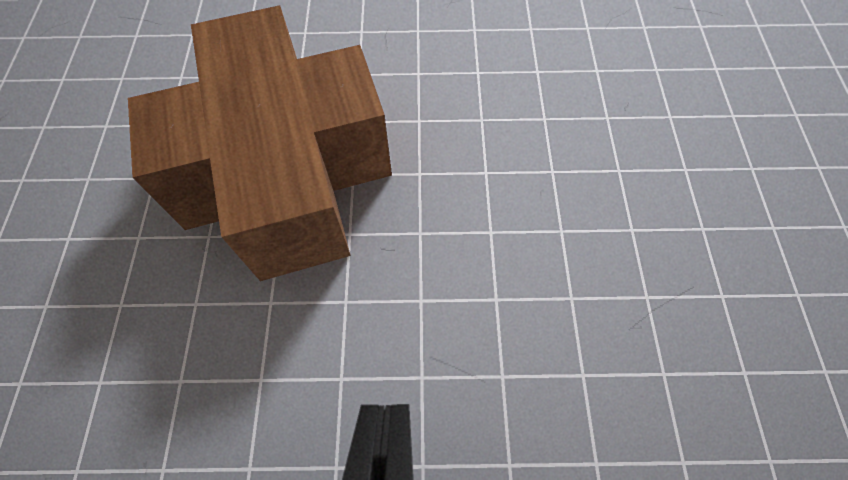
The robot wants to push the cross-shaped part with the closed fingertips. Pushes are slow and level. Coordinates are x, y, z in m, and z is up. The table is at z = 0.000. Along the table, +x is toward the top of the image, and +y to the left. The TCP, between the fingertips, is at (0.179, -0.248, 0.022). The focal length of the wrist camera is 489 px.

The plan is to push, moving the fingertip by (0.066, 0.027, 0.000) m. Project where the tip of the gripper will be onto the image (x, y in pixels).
(301, 192)

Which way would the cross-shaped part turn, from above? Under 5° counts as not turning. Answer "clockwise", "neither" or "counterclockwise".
neither
